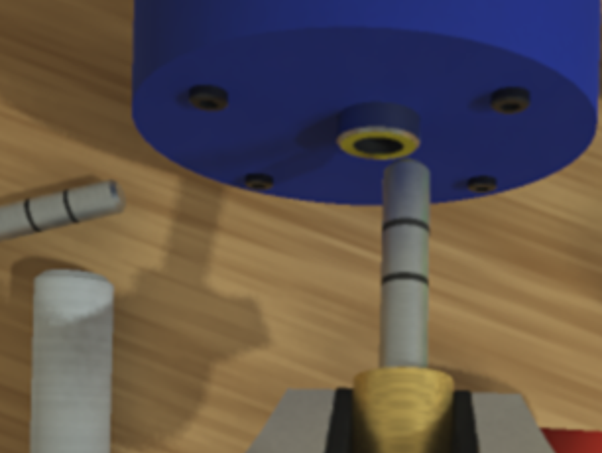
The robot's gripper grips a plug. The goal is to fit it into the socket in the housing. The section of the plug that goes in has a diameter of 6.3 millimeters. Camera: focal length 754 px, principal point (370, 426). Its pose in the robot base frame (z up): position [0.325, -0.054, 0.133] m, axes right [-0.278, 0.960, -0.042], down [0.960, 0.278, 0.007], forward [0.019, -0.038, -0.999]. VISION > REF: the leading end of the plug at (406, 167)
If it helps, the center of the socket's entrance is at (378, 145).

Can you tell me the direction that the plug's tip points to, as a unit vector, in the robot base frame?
[-0.94, -0.26, -0.21]
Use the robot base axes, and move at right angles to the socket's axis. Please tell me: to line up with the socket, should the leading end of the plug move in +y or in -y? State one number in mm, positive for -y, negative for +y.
3.8
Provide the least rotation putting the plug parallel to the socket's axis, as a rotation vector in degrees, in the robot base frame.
[-3, 11, 0]
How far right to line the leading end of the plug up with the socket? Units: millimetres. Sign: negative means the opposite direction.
-4.0
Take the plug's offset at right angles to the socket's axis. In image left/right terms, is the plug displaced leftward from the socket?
No
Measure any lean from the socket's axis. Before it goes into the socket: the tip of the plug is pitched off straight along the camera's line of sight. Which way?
Away from the lens
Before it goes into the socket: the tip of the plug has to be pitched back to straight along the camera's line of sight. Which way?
Toward the lens
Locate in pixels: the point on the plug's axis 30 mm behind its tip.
(403, 380)
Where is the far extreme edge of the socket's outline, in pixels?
(378, 155)
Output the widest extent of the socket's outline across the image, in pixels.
51 px
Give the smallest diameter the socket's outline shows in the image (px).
19 px
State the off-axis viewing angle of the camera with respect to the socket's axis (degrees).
70°
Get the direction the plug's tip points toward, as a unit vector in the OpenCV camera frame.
[0.03, -0.98, 0.20]
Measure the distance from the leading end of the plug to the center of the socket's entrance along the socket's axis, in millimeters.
3.2 mm
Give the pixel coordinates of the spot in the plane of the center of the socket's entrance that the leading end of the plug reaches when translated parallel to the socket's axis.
(407, 144)
